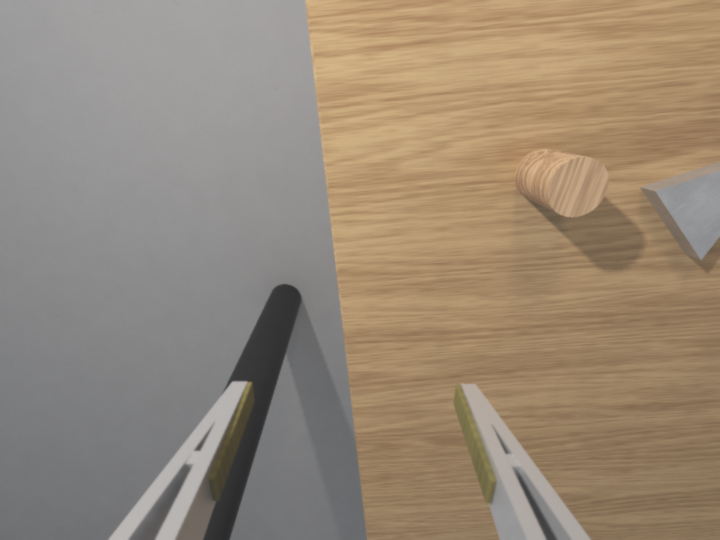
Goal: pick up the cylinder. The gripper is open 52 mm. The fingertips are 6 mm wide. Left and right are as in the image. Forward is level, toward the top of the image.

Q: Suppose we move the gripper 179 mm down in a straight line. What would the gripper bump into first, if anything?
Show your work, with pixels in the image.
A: Path of the gripper's tip: [354, 392] to [356, 218]
Height above the table: 216 mm to 38 mm
Nothing is in the way.
Answer: Nothing
